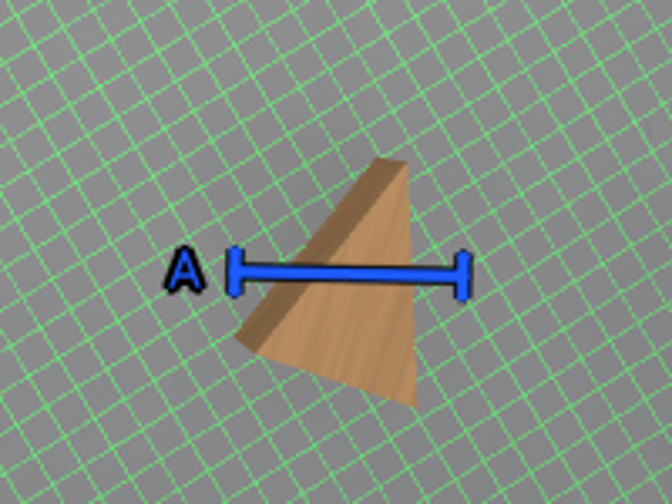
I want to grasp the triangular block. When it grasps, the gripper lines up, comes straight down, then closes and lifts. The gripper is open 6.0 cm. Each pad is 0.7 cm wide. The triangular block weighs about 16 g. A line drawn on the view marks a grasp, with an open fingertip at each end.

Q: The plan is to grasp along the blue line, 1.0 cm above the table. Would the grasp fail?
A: No.
